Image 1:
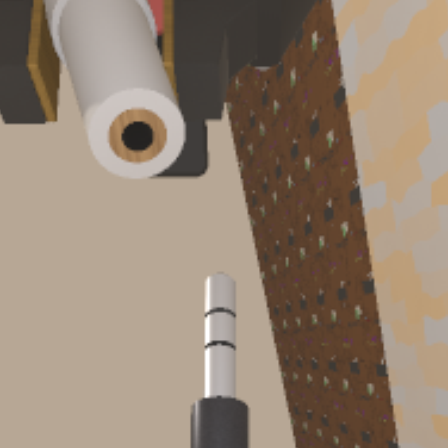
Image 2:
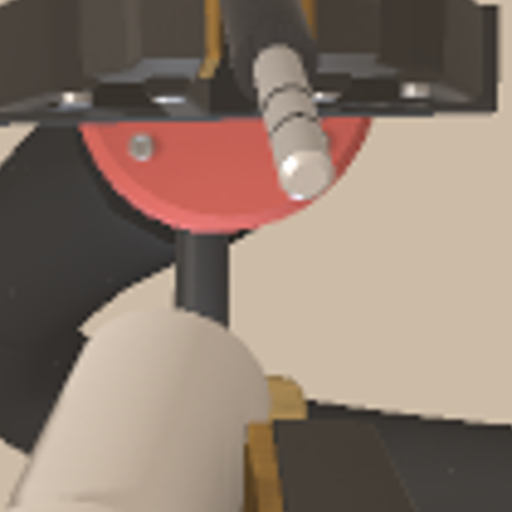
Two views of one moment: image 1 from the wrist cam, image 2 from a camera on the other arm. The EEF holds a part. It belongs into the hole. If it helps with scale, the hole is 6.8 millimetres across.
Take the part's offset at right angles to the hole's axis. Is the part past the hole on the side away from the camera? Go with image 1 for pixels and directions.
Yes

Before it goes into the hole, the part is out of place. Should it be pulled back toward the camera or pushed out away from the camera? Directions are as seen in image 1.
Pulled back

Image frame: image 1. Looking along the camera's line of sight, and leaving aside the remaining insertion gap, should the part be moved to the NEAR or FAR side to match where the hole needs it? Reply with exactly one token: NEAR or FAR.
NEAR

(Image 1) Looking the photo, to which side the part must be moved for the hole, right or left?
Left

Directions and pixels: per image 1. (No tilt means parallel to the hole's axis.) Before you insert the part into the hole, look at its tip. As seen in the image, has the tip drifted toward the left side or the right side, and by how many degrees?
The right side, 16 degrees

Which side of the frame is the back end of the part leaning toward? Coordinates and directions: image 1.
Left
